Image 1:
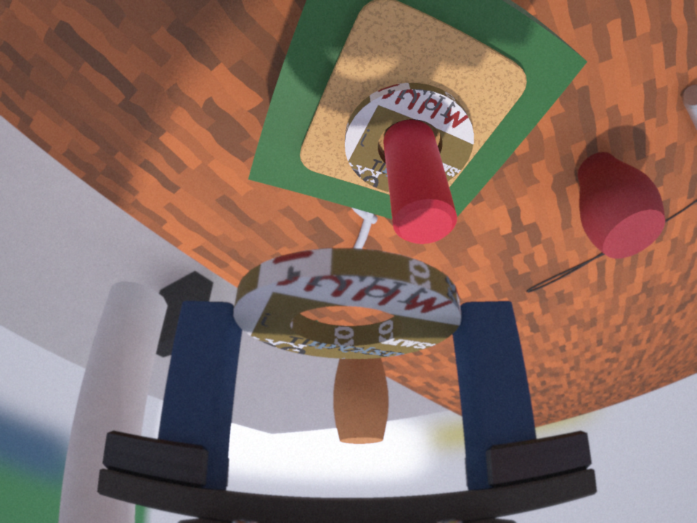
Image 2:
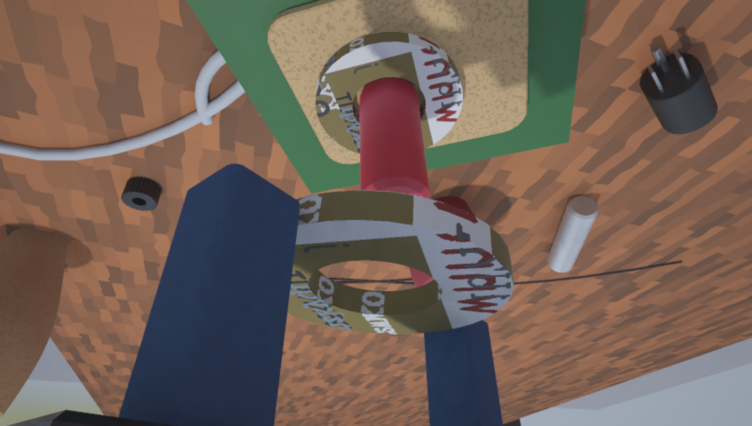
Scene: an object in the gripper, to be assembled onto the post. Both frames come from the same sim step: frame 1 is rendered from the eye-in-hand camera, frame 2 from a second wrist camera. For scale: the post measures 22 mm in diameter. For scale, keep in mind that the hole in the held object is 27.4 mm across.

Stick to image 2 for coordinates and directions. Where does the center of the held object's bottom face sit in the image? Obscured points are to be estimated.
[376, 265]
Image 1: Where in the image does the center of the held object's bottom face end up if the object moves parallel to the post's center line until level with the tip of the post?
[347, 202]
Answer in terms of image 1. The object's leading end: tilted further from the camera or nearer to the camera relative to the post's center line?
nearer
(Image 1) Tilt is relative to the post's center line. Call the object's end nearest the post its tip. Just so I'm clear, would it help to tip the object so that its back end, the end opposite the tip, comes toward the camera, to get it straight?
Yes
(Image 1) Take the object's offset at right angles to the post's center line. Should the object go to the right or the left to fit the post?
It should go to the right.
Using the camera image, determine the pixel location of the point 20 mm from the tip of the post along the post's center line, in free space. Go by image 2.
[399, 260]
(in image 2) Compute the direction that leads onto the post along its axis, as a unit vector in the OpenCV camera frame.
[-0.03, -0.81, 0.58]
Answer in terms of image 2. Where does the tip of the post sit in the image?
[395, 204]
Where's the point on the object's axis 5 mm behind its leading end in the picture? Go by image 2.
[375, 287]
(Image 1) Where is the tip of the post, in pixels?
[426, 226]
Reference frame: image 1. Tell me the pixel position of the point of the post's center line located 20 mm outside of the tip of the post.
[434, 276]
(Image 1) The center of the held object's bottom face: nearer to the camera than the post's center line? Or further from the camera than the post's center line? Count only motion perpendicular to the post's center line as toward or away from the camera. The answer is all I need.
nearer
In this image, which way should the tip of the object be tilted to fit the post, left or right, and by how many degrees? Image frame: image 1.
Left, 2 degrees
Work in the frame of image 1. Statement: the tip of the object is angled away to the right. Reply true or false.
true
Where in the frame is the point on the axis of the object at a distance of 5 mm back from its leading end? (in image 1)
[347, 325]
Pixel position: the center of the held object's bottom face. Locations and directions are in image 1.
[347, 306]
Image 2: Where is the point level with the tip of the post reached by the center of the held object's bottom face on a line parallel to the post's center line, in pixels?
[372, 141]
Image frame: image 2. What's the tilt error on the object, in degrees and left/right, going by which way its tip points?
6° right
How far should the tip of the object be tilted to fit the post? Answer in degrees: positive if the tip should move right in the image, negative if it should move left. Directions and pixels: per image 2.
-6°
